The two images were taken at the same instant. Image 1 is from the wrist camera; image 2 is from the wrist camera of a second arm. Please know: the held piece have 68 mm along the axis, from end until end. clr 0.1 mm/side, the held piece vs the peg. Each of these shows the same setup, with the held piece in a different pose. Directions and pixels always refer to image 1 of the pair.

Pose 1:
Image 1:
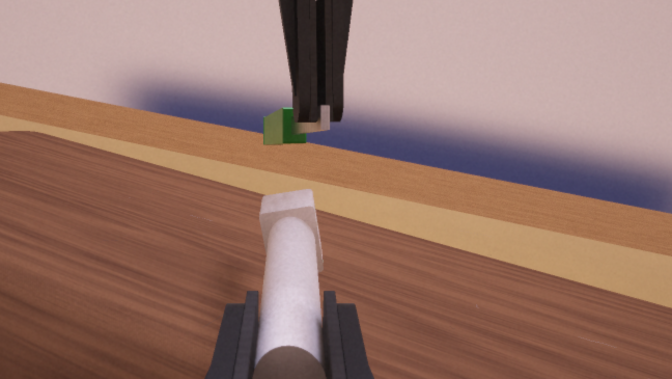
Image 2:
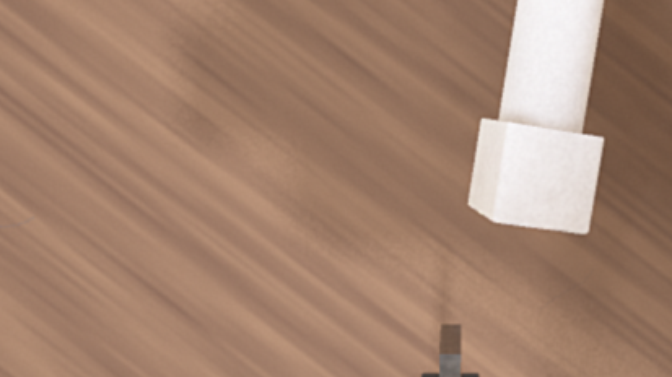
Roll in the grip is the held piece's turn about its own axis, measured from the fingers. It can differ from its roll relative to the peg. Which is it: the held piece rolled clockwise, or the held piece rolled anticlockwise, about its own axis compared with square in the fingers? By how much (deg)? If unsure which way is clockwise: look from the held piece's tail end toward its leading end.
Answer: Anticlockwise, 10°
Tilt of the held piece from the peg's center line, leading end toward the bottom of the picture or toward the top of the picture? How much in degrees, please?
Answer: Up, 15°
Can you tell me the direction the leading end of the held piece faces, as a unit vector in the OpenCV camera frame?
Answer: [-0.05, -0.27, 0.96]

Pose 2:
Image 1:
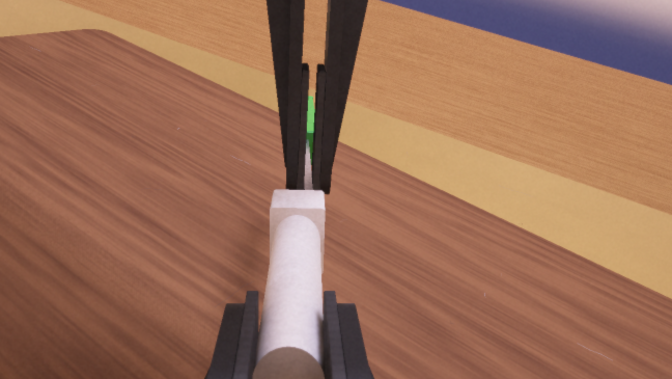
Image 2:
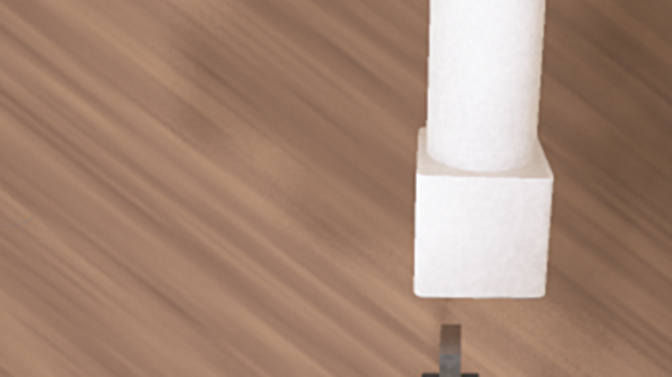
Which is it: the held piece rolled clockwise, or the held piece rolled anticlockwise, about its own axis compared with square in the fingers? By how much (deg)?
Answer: 0°
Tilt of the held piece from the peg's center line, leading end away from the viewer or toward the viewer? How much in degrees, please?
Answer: 0°
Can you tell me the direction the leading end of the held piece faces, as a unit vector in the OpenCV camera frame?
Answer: [-0.02, -0.28, 0.96]

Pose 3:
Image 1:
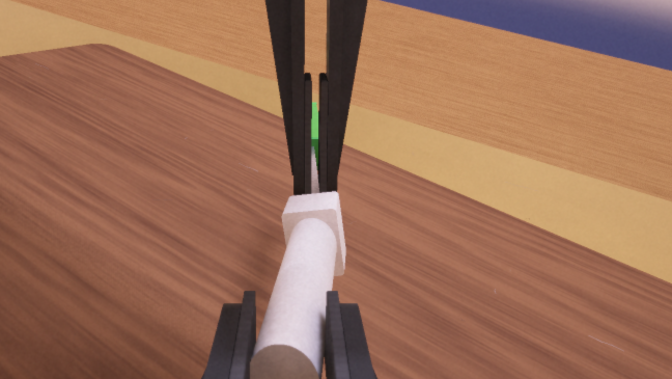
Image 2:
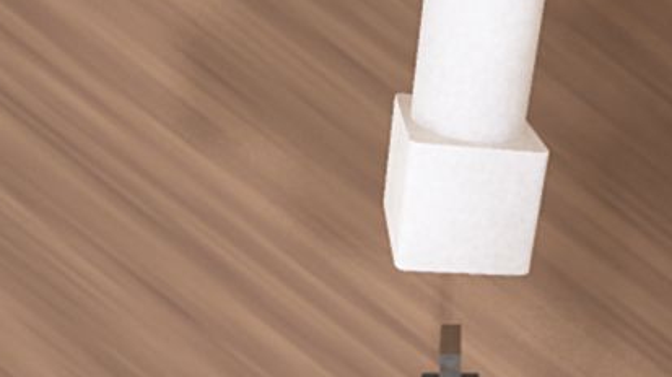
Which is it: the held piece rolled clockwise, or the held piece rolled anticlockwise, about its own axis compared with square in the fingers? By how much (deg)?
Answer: Anticlockwise, 9°
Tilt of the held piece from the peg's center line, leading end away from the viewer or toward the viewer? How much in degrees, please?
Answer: Away, 1°
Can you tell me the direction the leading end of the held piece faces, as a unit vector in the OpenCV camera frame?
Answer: [0.07, -0.26, 0.96]
